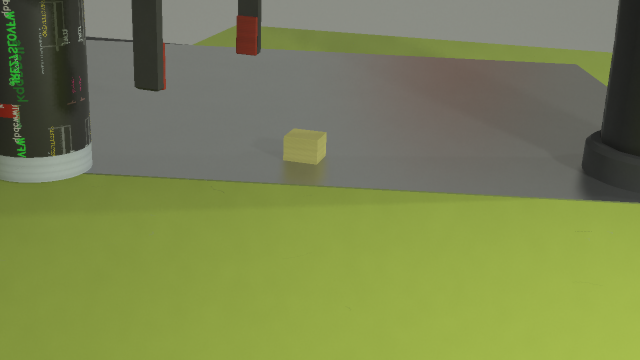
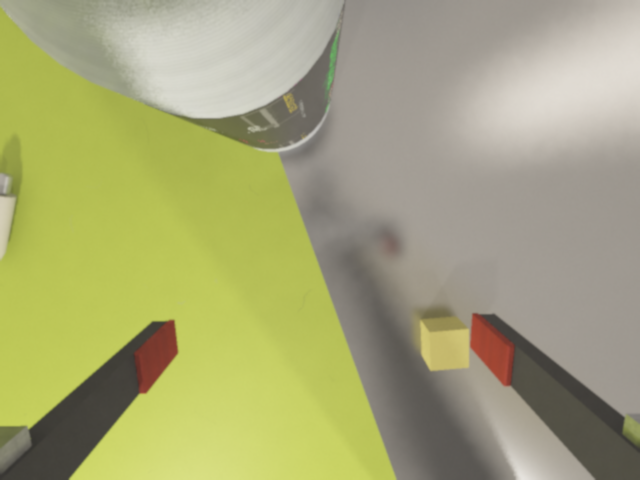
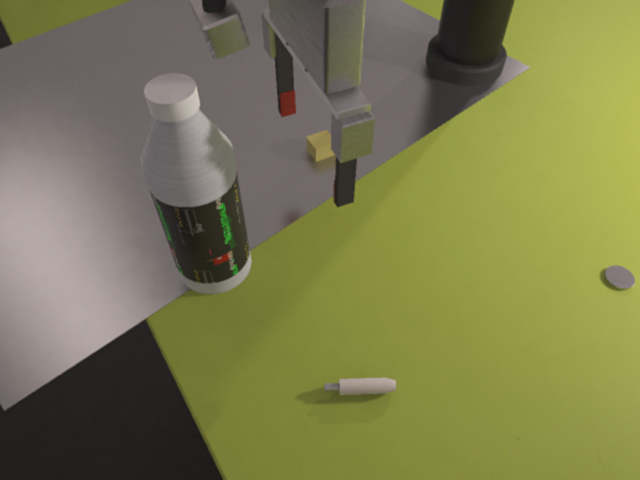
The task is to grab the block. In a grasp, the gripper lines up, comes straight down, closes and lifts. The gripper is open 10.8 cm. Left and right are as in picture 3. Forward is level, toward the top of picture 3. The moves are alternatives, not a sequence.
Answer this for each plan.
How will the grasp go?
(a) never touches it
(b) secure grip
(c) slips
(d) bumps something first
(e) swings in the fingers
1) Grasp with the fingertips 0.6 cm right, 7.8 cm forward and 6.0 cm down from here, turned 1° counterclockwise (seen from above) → b
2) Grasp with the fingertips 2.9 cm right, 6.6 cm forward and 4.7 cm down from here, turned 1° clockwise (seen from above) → a
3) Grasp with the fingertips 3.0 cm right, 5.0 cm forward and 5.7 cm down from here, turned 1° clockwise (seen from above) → c
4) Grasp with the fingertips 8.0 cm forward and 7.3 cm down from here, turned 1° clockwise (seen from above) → d
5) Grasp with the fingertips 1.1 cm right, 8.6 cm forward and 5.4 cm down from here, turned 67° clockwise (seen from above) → b
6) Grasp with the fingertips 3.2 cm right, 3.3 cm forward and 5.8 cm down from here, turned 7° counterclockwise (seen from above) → d
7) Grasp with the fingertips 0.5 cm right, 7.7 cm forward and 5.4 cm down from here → b
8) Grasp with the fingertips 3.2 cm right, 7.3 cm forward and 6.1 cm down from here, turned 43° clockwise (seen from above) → a
